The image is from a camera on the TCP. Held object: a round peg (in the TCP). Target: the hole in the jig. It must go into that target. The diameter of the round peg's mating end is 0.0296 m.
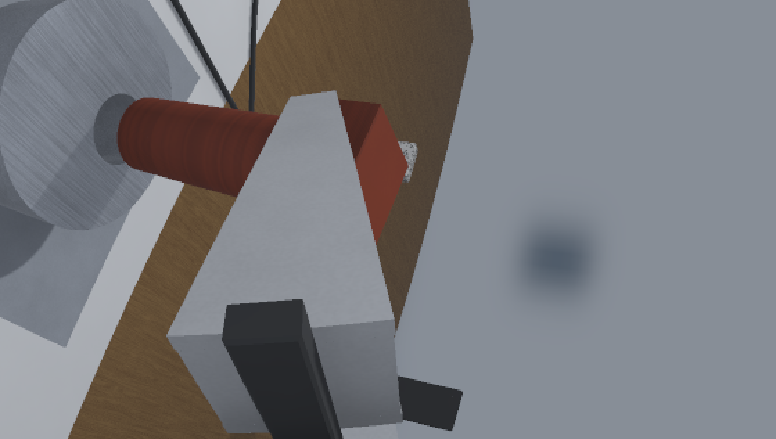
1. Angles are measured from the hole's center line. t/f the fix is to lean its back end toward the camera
false

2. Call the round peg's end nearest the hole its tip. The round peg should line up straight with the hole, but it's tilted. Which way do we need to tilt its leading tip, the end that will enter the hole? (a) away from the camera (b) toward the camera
b

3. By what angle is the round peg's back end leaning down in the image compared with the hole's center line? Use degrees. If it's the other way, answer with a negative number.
2

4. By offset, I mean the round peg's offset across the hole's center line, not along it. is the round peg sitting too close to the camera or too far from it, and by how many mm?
too far from the camera, 1.4 mm

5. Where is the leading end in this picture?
[146, 134]

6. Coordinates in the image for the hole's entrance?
[119, 129]

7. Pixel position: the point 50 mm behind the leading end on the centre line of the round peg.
[239, 153]

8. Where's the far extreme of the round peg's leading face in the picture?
[172, 138]

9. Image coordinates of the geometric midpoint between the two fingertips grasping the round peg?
[325, 158]

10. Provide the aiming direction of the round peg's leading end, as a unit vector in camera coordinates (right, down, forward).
[-0.84, -0.14, 0.53]

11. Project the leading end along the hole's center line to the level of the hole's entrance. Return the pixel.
[122, 130]

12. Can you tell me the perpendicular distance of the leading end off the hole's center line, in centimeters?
0.14 cm
